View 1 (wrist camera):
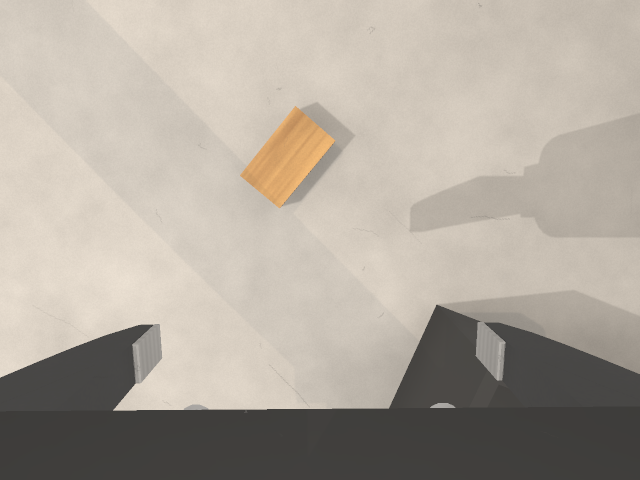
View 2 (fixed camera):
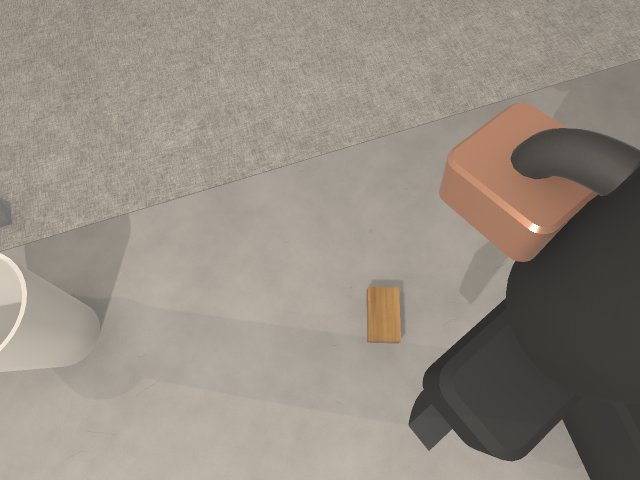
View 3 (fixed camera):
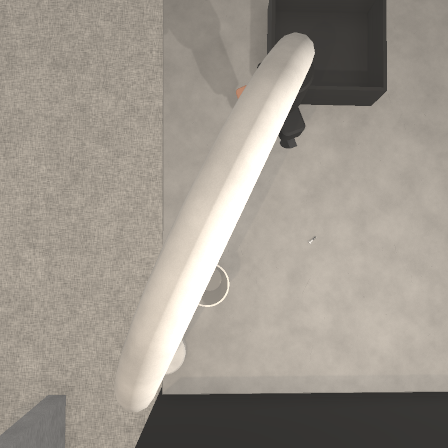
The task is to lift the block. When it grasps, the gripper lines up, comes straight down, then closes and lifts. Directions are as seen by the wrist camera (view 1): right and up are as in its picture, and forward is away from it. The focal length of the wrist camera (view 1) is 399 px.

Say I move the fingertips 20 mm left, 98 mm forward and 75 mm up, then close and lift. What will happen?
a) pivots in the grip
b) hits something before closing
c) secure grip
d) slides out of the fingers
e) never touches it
c

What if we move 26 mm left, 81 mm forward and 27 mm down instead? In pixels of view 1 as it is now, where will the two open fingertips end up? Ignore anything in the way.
[174, 354] and [361, 352]

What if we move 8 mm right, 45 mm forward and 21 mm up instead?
[224, 261] and [451, 260]

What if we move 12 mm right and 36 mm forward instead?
[230, 317] and [471, 315]

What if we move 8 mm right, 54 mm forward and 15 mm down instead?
[230, 344] and [445, 342]

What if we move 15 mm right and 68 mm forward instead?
[251, 303] and [451, 302]

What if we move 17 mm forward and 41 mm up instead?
[181, 207] and [456, 205]

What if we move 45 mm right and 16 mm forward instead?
[315, 328] and [590, 326]

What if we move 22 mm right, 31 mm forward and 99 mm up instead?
[253, 54] and [502, 53]
